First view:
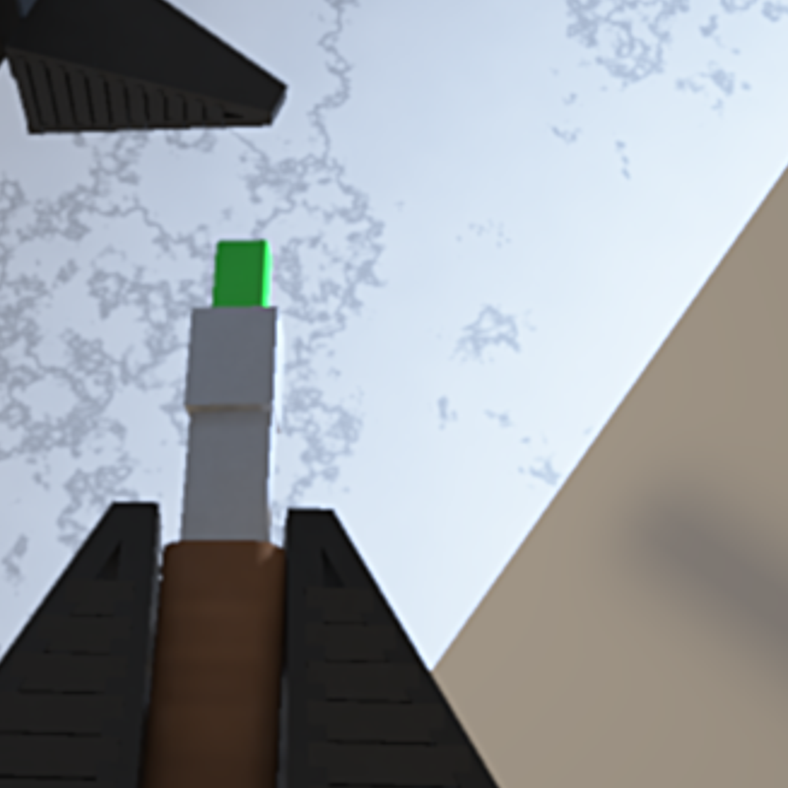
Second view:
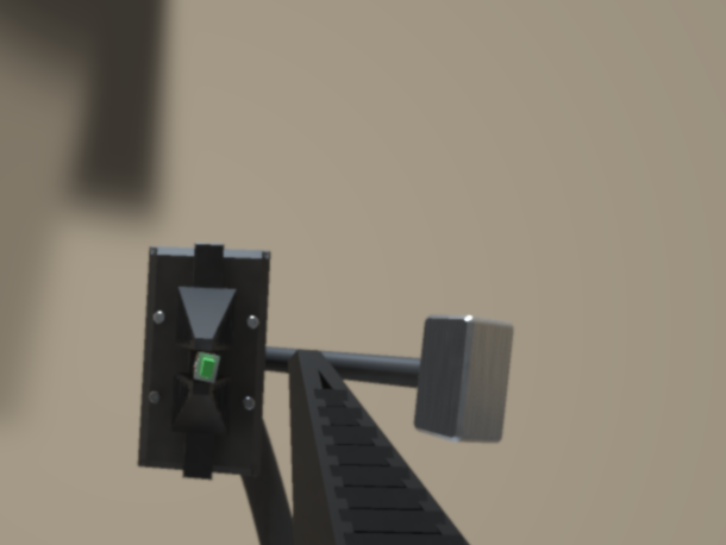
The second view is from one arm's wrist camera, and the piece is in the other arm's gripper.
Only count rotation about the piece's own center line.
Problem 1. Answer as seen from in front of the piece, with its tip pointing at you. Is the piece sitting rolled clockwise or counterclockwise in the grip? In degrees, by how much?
clockwise, 9 degrees
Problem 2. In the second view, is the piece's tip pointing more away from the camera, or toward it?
toward
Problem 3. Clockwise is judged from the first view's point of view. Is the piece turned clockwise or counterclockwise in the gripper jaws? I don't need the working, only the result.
counterclockwise
